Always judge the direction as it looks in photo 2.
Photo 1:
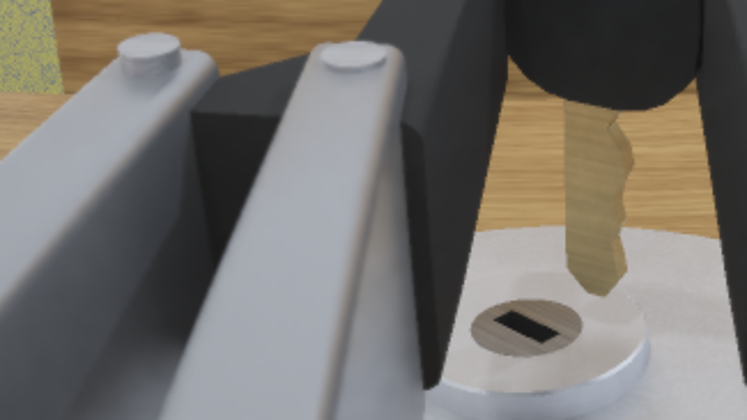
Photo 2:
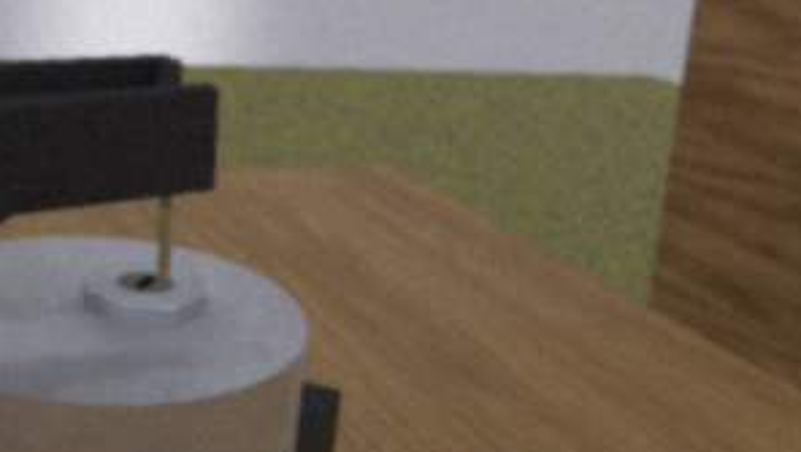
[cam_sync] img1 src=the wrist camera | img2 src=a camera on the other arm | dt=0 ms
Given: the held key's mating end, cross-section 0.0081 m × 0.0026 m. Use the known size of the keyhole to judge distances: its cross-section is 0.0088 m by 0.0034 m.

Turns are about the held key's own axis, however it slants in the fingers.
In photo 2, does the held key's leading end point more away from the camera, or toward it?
away
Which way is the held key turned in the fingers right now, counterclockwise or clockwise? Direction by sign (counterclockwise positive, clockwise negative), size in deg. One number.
-25
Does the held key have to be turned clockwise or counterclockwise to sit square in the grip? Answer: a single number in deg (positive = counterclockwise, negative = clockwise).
25
